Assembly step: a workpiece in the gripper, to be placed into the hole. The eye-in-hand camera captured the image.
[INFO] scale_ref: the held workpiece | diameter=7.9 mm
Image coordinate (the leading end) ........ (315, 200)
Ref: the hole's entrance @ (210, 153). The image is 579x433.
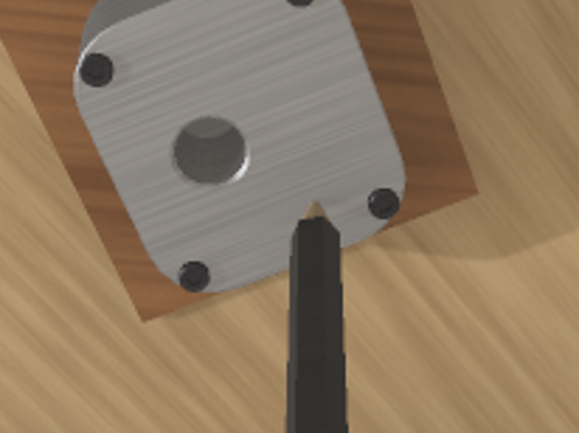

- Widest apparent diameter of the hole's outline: 72 px
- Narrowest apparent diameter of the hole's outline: 66 px
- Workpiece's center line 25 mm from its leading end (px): (315, 282)
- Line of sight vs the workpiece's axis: 29°
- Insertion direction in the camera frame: [-0.11, -0.39, 0.91]
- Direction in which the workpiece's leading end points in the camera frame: [0.00, -0.47, 0.88]
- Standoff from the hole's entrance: 0.2 mm
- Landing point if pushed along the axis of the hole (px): (314, 199)
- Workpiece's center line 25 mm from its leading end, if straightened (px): (332, 269)

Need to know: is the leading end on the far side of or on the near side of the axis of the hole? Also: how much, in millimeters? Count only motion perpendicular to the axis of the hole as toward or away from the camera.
11.2 mm to the far side

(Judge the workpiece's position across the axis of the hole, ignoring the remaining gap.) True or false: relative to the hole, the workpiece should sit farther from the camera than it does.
False

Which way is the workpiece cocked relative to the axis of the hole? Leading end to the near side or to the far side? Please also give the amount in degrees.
4° to the near side

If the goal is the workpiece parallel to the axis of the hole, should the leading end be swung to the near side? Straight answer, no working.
No

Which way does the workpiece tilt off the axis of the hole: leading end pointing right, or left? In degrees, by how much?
6° right

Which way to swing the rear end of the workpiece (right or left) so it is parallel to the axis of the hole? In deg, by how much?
6° right
